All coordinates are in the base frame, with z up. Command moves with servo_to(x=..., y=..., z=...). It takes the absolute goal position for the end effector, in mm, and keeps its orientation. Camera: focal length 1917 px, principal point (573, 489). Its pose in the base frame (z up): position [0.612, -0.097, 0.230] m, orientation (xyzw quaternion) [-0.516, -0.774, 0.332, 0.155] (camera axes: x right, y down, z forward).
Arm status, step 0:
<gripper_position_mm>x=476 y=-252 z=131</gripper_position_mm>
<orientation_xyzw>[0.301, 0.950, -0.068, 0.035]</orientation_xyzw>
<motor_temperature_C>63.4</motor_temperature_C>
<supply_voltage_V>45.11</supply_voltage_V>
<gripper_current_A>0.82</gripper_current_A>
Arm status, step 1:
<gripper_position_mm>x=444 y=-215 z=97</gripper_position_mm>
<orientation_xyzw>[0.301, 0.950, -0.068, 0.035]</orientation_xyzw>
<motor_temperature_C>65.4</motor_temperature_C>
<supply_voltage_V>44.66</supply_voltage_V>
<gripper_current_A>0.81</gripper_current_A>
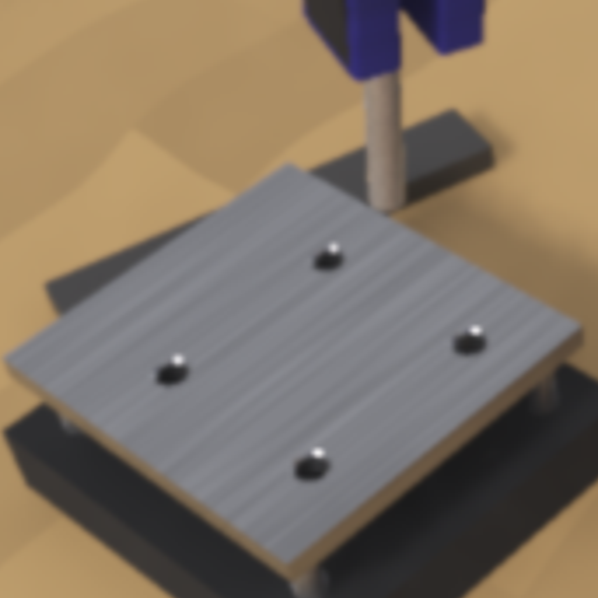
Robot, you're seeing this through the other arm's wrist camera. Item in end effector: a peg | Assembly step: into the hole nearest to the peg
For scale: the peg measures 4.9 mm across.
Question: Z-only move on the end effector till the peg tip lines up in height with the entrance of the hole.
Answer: servo_to(x=444, y=-215, z=66)
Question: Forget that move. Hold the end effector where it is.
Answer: servo_to(x=444, y=-215, z=97)
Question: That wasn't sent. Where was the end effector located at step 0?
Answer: x=476 y=-252 z=131
